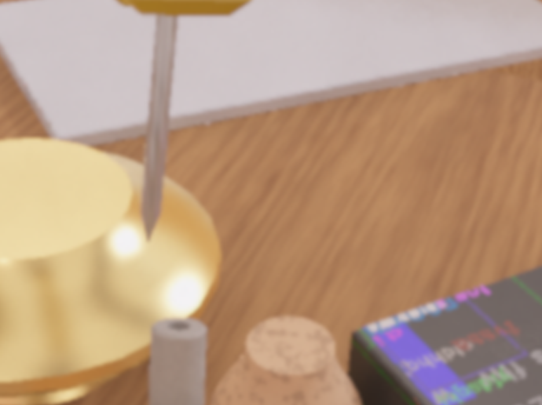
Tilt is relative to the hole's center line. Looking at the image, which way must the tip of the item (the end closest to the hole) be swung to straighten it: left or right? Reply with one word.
right

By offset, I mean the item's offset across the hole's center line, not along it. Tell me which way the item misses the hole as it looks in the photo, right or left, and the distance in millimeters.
Left, 4.3 millimeters

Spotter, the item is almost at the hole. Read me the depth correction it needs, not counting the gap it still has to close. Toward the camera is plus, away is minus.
-1.5 mm
